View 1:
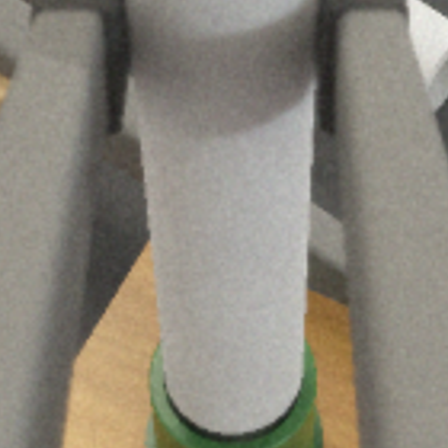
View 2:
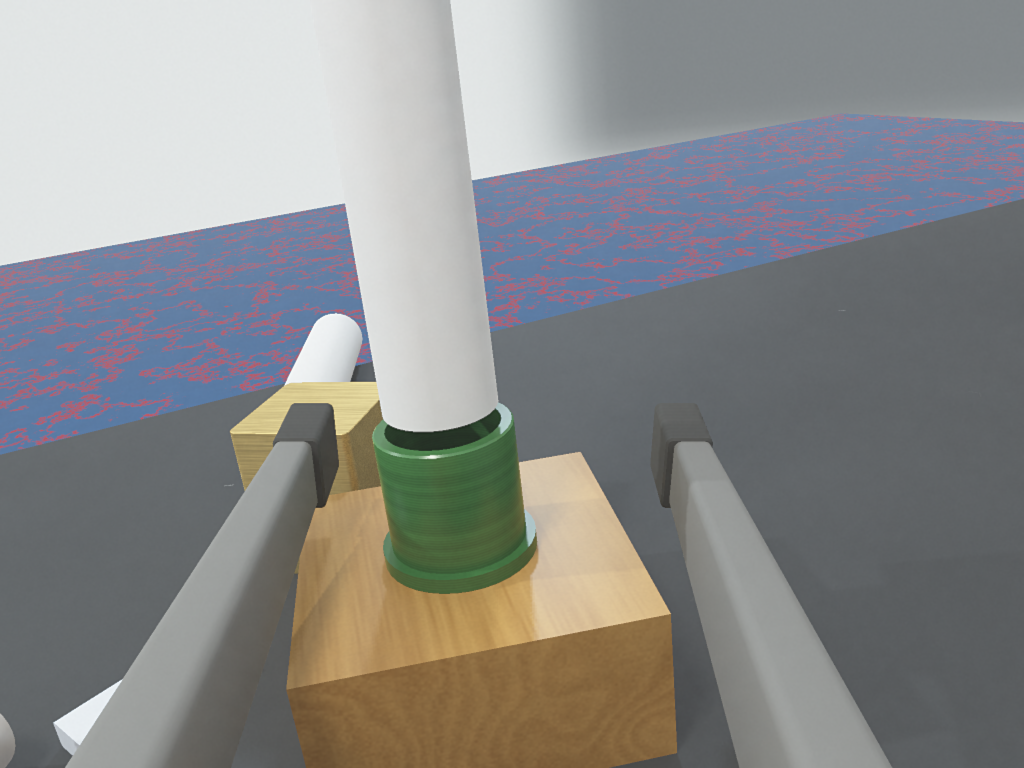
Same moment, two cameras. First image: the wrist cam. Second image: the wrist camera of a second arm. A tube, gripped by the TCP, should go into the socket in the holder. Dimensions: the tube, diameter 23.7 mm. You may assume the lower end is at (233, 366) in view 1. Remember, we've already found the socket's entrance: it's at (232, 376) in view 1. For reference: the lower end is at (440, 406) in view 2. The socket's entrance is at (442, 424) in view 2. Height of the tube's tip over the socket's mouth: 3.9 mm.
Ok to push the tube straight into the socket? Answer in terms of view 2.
Yes. It's lined up and straight, so guide it straight in.
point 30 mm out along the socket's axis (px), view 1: (230, 293)
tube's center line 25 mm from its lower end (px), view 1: (231, 297)
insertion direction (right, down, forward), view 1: [0.00, 0.66, 0.76]
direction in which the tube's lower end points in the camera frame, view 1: [0.00, 0.65, 0.76]
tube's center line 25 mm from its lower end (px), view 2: (423, 288)
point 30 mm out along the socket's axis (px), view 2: (421, 283)
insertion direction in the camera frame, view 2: [0.11, 0.92, 0.37]
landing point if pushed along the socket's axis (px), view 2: (443, 423)
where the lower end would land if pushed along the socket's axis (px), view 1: (233, 376)
